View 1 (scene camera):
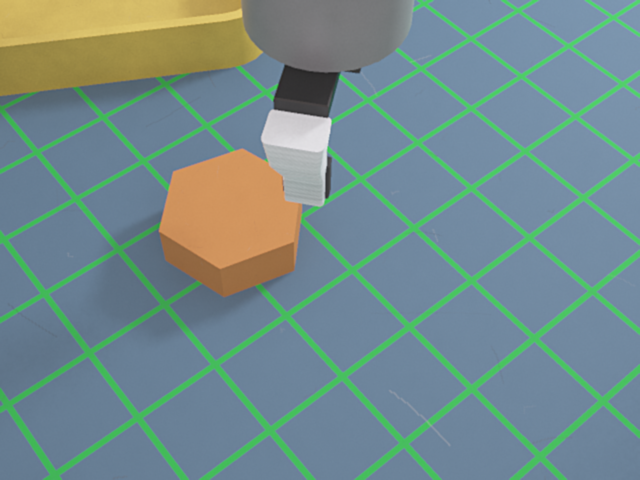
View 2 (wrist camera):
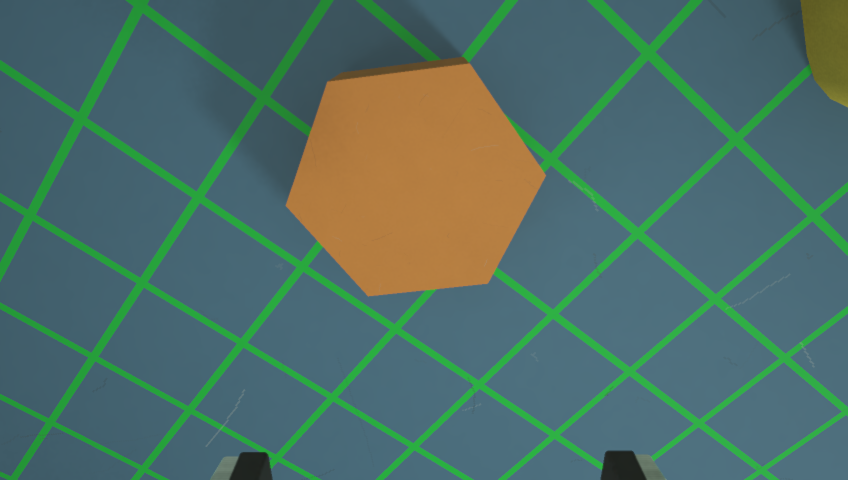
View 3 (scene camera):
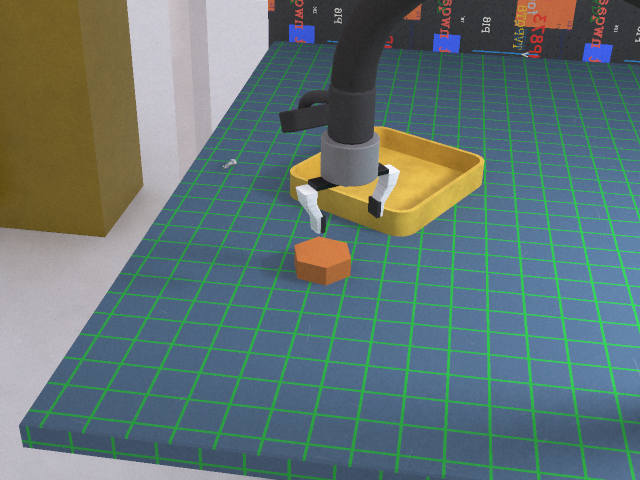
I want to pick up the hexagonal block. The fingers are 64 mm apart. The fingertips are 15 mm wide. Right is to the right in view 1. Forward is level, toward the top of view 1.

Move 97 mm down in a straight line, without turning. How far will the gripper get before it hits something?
About 82 mm
